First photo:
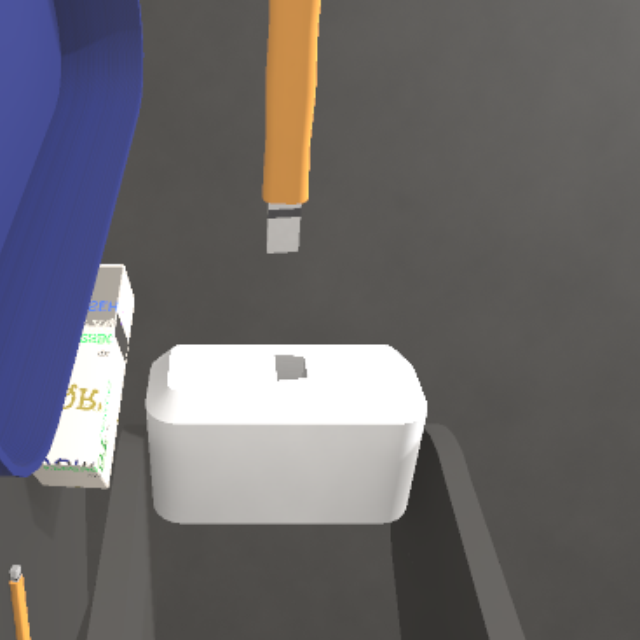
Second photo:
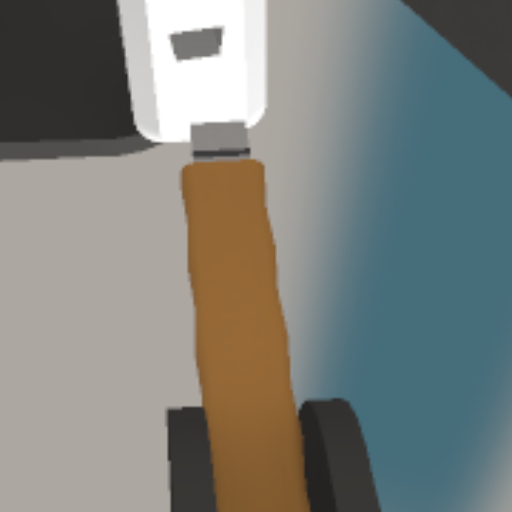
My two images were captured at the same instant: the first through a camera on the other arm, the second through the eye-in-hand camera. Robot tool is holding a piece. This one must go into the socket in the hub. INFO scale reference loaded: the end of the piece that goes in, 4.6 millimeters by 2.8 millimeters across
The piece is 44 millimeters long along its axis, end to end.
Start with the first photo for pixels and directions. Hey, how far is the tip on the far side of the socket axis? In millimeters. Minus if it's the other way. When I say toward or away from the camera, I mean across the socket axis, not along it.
-0.2
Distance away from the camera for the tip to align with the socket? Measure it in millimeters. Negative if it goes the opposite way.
0.2
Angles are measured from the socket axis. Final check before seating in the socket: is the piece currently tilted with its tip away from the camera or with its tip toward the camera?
It is tilted with its tip 4° away from the camera.
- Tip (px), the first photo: (282, 241)
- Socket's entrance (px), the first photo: (290, 366)
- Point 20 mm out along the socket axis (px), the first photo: (304, 171)
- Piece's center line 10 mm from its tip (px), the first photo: (287, 130)
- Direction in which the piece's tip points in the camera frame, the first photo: [0.01, 0.76, 0.65]
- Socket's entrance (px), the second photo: (197, 44)
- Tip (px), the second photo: (217, 134)
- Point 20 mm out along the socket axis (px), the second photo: (230, 202)
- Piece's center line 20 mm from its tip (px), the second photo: (238, 320)
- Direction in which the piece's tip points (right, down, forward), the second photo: [-0.05, -0.83, 0.56]
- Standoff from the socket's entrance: 13.6 mm
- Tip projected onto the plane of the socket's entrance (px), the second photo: (195, 30)
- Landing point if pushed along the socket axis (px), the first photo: (275, 367)
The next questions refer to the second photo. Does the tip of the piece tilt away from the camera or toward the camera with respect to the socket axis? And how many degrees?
1° away
